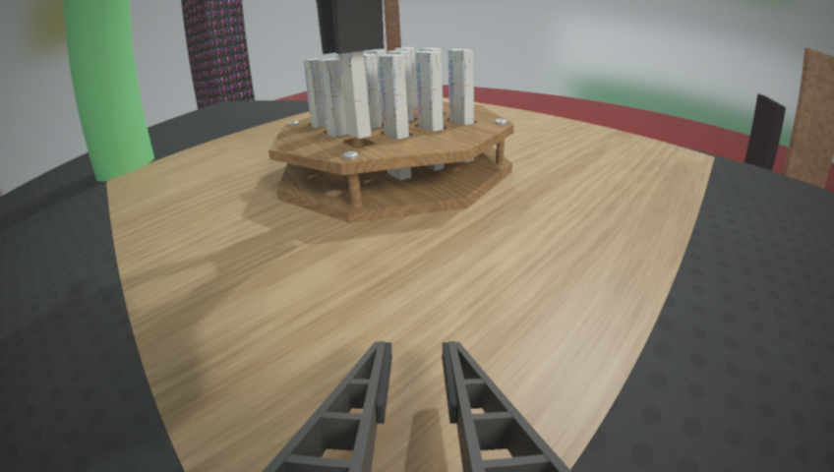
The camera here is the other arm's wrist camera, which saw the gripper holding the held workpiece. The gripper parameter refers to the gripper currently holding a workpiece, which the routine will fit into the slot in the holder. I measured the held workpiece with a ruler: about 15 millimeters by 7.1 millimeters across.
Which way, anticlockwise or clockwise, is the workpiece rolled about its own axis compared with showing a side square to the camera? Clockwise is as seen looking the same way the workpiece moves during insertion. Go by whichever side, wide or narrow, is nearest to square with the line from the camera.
anticlockwise
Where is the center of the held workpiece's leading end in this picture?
[358, 134]
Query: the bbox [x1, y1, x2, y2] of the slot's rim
[342, 136, 375, 148]
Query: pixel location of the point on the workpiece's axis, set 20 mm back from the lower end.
[354, 96]
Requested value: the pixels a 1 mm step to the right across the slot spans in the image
1.9
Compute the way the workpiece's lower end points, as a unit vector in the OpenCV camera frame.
[0.05, 0.86, 0.51]
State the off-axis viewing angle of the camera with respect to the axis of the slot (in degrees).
74°
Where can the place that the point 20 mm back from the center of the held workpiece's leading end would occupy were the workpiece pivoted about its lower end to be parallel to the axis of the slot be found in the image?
[354, 96]
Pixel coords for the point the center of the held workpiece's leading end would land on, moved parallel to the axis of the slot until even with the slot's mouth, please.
[359, 142]
